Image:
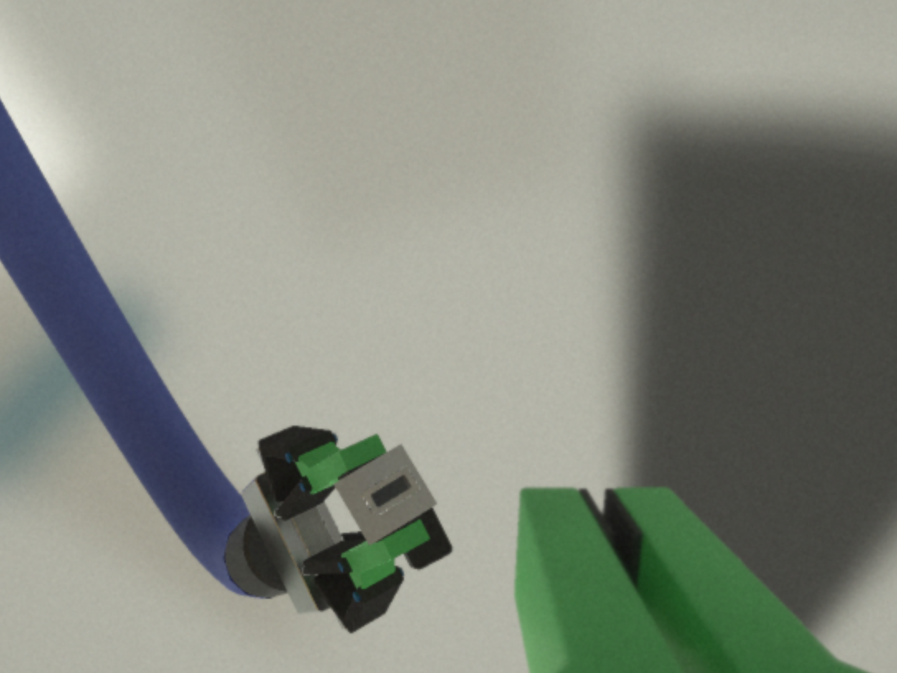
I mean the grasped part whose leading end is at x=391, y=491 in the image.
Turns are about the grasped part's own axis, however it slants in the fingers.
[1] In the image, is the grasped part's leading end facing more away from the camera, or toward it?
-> toward
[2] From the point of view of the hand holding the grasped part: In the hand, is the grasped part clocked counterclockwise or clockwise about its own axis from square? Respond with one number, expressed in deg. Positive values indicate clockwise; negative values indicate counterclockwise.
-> +4
